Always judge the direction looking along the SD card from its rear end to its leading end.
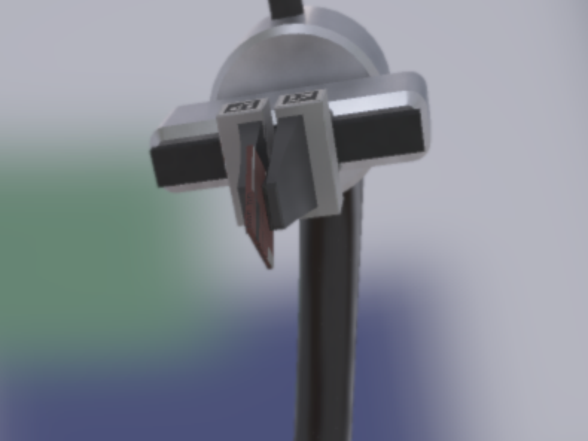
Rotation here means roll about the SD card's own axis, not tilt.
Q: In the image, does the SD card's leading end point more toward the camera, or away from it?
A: toward
